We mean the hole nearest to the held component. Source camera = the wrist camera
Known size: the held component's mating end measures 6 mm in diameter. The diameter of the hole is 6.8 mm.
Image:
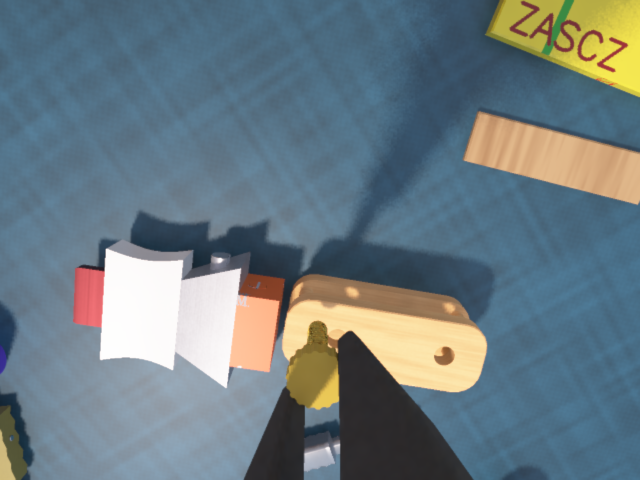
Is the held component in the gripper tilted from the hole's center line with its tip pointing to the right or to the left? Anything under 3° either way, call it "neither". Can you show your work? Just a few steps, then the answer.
Tip at (317, 329)
30 mm back along its center line: (316, 371)
If it were straight, that would be at (315, 379)
The difference has a component of 1.3 px to the right
At about 4.13 px/mm, that's 1.3 / 4.13 = 0.3 mm
Its rear end leans asin(0.3 / 30) = 1° that way, so its tip points to the left
So: neither

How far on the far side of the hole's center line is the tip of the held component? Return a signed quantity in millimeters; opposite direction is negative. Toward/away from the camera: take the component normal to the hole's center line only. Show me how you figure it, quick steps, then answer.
Tip at (317, 329), hole at (337, 338)
Gap along the axis ≈ 10.3 mm
Pushed straight in, it lands at (318, 316)
Its miss has a component of 22.3 px nearer to the camera
Scale that way ≈ 2.88 px/mm
Offset = 22.3 / 2.88 = 7.7 mm
So: -7.7

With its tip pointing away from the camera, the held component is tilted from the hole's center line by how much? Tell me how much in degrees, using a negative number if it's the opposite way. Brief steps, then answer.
If it were straight, the held component would be seen about 24° from end-on
It's seen about 19° from end-on
Its rear end leans 24 - 19 = 5° nearer to the camera, so its tip points further from the camera
So: +5
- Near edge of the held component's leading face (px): (317, 320)
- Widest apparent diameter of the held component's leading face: 19 px
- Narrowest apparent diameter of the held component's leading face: 18 px
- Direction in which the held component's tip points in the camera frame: [0.00, -0.16, 0.99]
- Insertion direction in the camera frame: [0.01, -0.24, 0.97]
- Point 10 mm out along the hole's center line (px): (338, 352)
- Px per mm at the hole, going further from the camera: 2.9
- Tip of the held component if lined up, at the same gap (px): (338, 353)
